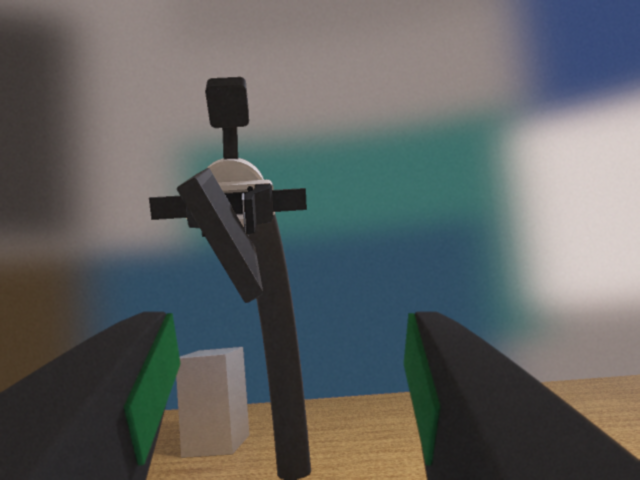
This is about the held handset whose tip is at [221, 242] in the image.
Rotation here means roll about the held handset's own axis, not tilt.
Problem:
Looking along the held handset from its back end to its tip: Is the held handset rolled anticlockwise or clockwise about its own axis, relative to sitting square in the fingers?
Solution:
Clockwise
